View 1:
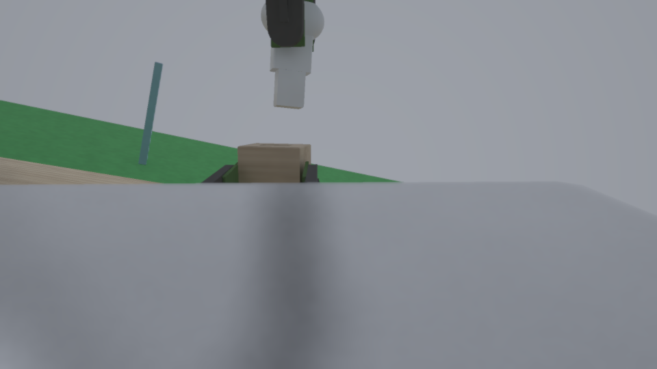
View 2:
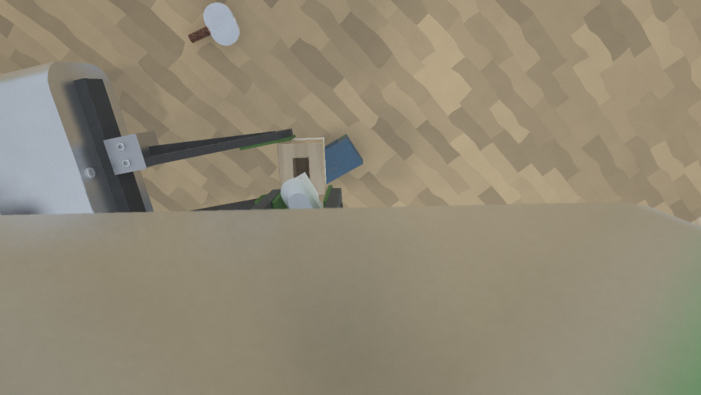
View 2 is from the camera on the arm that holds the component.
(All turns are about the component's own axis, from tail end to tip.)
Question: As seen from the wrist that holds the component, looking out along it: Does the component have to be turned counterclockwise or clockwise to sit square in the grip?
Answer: Clockwise
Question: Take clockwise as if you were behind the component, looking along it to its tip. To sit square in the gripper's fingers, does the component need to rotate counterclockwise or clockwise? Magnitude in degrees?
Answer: Clockwise, 28 degrees
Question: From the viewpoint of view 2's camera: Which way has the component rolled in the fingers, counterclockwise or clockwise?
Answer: Counterclockwise
